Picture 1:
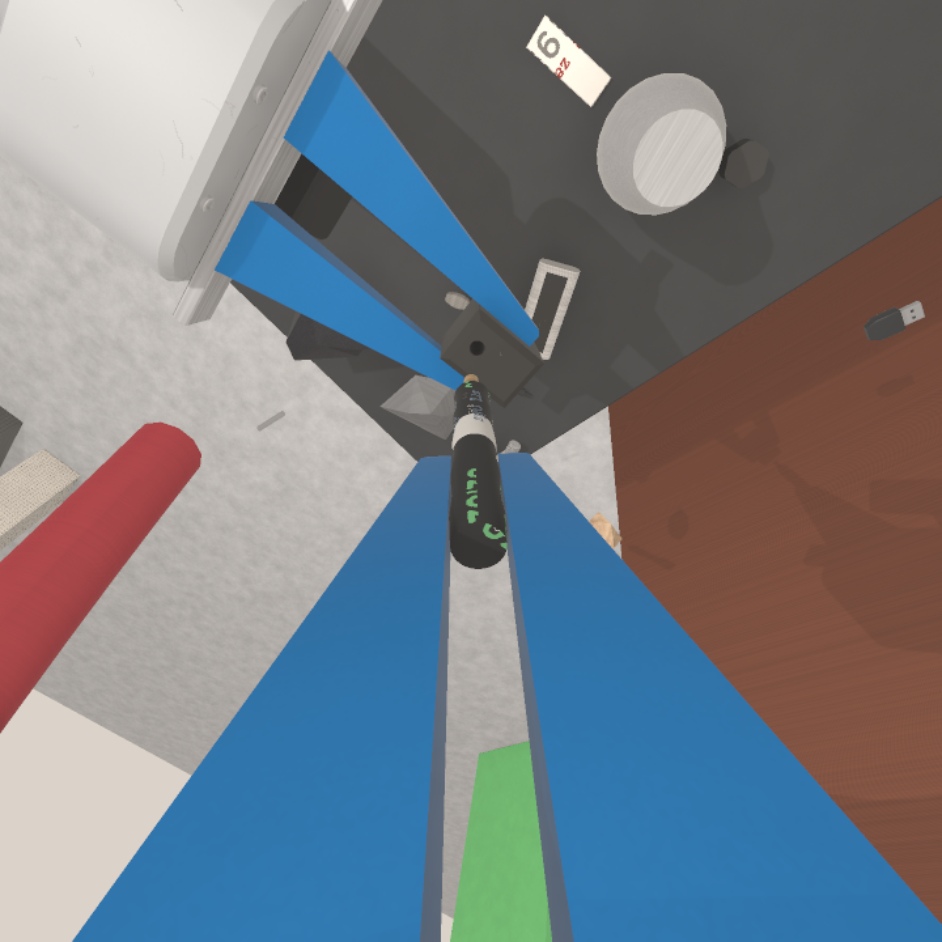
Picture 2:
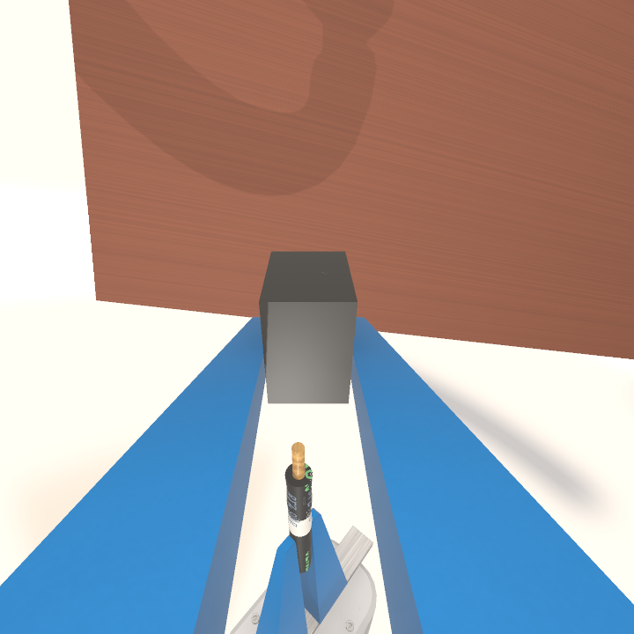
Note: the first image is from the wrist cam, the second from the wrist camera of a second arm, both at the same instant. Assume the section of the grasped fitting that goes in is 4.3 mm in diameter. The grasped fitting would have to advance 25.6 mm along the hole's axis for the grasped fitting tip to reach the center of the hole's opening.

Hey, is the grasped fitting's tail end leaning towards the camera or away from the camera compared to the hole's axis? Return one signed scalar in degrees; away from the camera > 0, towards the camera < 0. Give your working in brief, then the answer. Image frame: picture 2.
Leading end at [298, 447]
50 mm back along its center line: [300, 525]
If it were straight, that would be at [300, 525]
The difference has a component of 0.0 px away from the camera
At about 2.55 px/mm, that's 0.0 / 2.55 = 0.0 mm
Its tail end leans asin(0.0 / 50) = 0° that way
So: 0

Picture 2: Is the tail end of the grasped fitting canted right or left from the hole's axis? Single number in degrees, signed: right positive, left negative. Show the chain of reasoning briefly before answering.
Leading end at [298, 447]
50 mm back along its center line: [300, 525]
If it were straight, that would be at [300, 525]
The difference has a component of 0.0 px right
At about 2.45 px/mm, that's 0.0 / 2.45 = 0.0 mm
Its tail end leans asin(0.0 / 50) = 0° that way
So: 0
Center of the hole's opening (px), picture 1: [477, 348]
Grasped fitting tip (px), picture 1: [471, 380]
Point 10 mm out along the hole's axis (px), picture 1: [477, 356]
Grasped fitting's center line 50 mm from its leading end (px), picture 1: [474, 455]
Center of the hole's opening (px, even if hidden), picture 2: [309, 390]
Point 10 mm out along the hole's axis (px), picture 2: [309, 414]
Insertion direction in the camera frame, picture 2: [0.00, -0.84, -0.55]
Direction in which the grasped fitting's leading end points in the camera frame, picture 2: [0.00, -0.84, -0.55]
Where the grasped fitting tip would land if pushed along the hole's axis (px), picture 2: [296, 390]
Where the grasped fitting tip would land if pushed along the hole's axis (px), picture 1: [470, 357]

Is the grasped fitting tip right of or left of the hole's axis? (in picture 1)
Left

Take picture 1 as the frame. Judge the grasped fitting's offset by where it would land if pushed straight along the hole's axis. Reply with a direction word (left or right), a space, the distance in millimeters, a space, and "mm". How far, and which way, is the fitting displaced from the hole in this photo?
left 2.5 mm
